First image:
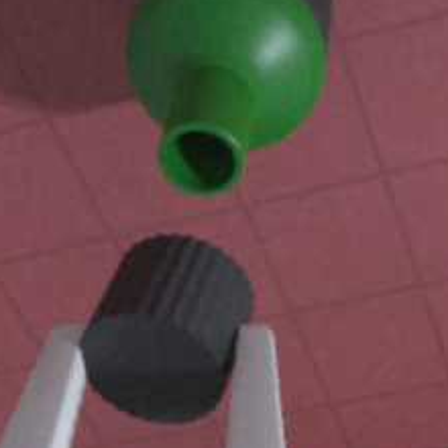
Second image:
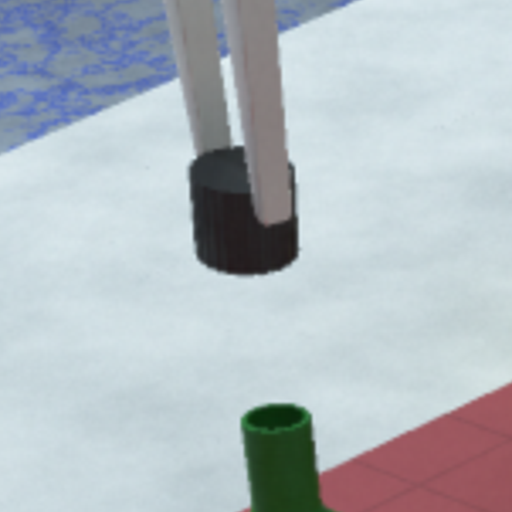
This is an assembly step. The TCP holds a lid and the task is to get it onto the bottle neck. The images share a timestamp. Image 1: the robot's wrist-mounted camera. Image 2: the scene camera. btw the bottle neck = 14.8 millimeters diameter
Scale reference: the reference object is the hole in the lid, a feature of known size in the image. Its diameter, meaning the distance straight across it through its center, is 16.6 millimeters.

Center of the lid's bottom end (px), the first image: (186,290)
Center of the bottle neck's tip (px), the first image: (200,161)
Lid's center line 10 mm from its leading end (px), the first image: (166,335)
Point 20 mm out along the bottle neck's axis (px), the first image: (182,231)
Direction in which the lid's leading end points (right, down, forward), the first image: [0.18, -0.66, 0.73]
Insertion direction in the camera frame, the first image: [0.05, -0.66, 0.75]
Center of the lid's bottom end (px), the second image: (247,251)
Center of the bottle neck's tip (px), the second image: (275,417)
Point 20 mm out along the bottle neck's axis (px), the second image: (264,325)
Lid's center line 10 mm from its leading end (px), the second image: (244,204)
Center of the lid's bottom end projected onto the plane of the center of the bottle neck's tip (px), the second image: (268,413)
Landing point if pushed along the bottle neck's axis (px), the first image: (216,159)
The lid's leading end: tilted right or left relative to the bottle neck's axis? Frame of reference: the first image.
Right
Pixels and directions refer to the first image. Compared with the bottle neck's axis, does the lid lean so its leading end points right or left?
Right
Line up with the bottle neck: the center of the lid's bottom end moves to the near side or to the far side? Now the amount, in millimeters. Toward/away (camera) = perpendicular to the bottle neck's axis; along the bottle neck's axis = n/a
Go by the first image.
1.1 mm to the far side
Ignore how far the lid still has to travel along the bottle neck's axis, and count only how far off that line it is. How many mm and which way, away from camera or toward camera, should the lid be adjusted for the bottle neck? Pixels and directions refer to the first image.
1.1 mm away from the camera.
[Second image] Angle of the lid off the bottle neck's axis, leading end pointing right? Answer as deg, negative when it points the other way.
-3
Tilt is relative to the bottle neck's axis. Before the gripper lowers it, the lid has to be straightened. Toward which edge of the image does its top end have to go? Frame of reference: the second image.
Left
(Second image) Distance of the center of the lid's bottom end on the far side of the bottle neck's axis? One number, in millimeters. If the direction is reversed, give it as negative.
2.5
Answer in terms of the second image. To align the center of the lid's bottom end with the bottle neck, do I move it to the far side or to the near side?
Near side
